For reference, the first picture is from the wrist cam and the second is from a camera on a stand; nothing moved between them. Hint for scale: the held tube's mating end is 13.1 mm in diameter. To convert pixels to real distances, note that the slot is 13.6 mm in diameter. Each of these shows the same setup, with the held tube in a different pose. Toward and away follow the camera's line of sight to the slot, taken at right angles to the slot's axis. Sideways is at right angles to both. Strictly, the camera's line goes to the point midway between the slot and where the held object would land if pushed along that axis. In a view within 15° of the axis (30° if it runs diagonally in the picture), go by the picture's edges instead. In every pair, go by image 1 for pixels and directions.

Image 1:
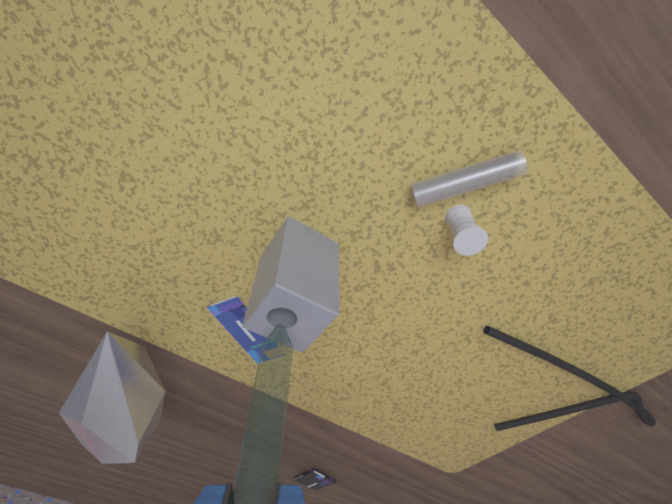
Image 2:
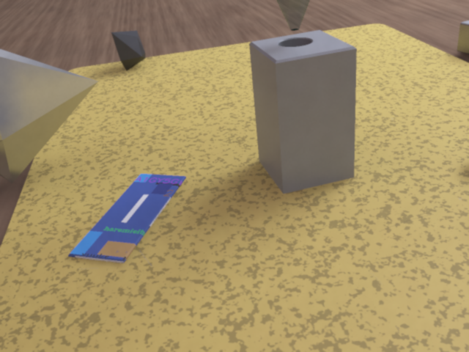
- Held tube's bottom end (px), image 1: [280, 326]
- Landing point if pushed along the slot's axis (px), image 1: [281, 318]

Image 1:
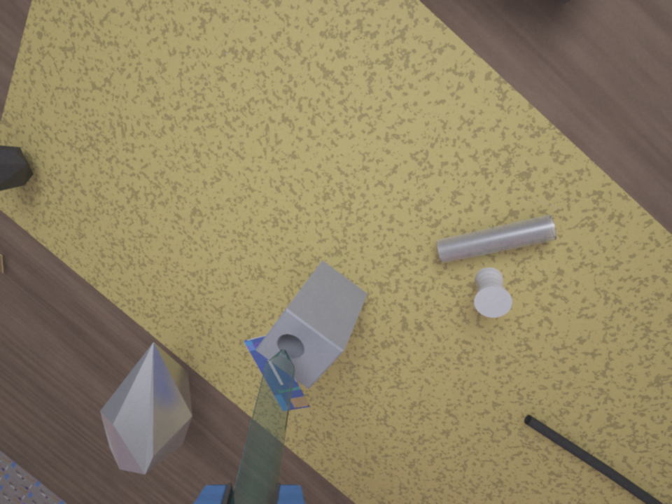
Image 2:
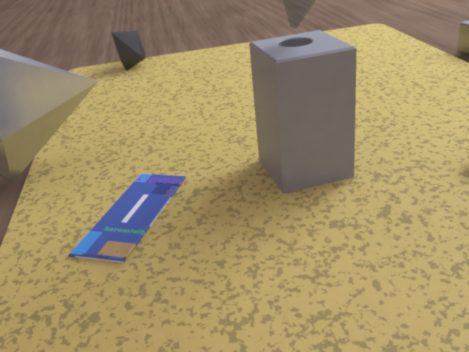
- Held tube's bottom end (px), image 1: [283, 352]
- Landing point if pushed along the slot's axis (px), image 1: [287, 344]

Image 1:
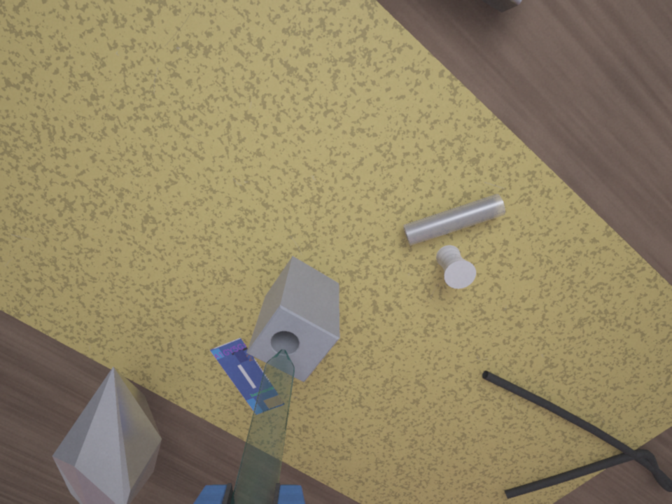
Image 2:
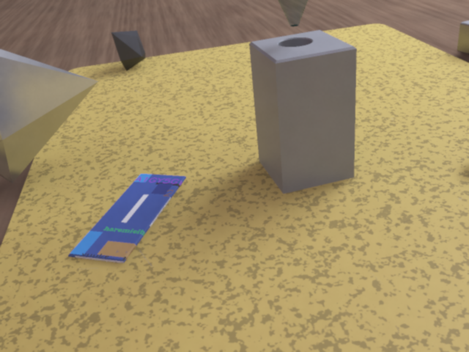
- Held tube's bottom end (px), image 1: [283, 352]
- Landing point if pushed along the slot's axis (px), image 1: [284, 343]
